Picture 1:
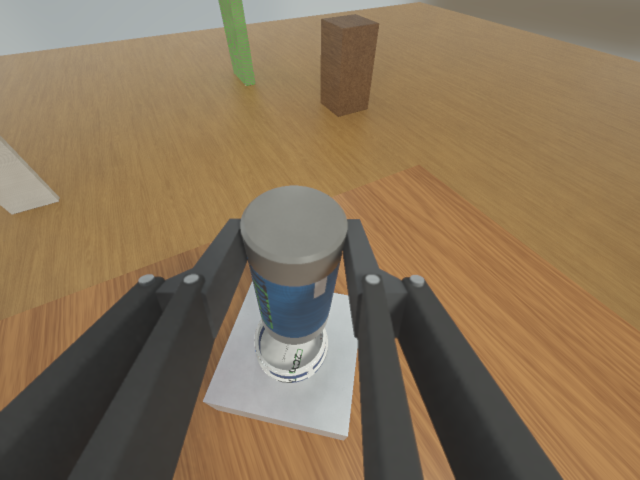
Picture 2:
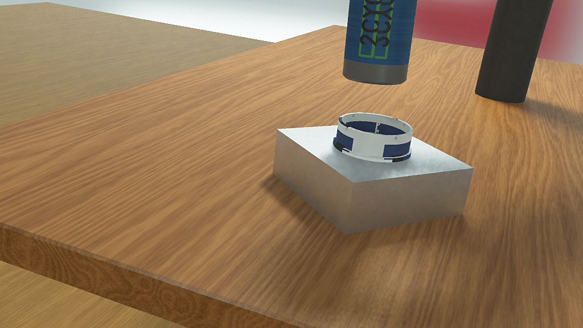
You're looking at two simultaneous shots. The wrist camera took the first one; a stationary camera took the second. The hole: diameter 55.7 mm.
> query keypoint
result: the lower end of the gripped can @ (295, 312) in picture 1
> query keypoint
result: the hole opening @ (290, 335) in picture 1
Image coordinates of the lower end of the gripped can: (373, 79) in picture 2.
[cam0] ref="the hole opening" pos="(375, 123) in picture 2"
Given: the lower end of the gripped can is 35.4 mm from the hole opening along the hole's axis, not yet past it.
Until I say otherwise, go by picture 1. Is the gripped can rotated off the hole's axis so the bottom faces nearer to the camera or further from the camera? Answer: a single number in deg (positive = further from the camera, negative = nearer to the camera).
1
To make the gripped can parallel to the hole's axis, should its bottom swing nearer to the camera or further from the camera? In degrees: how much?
nearer, 1°
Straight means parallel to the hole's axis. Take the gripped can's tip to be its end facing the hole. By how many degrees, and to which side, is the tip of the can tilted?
3° to the left
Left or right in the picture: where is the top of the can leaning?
Right
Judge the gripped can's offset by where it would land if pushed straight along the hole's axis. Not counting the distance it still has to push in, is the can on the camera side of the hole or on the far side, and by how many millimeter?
On the far side, 3 mm.
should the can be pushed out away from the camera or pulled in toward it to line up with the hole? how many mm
pulled in toward the camera, 3 mm
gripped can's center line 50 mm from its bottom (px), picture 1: (295, 276)
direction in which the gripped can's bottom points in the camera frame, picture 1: [-0.07, 0.64, 0.77]
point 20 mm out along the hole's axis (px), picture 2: (379, 99)
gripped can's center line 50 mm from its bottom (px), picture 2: (381, 14)
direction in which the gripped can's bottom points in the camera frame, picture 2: [-0.07, 0.95, 0.32]
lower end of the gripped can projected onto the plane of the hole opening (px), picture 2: (366, 121)
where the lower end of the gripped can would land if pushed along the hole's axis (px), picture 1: (298, 330)
